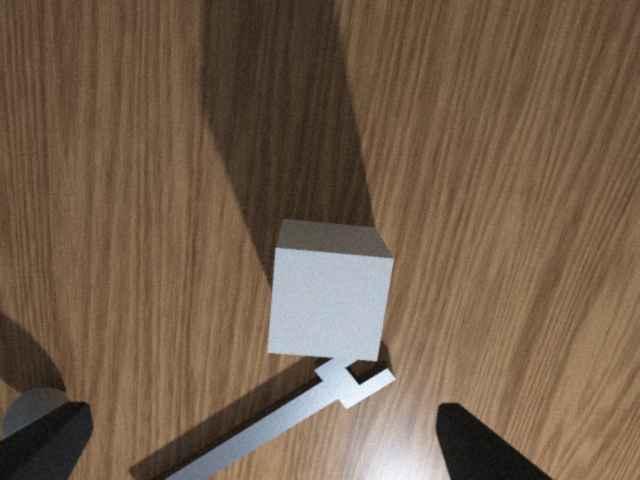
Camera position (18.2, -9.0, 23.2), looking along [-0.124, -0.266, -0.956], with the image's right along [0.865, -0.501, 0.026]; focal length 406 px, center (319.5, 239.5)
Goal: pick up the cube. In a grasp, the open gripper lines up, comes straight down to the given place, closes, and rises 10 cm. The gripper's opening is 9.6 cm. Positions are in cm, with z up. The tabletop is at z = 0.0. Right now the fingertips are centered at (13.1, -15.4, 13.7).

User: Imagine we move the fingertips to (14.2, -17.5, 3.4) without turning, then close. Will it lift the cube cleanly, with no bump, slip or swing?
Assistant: Yes
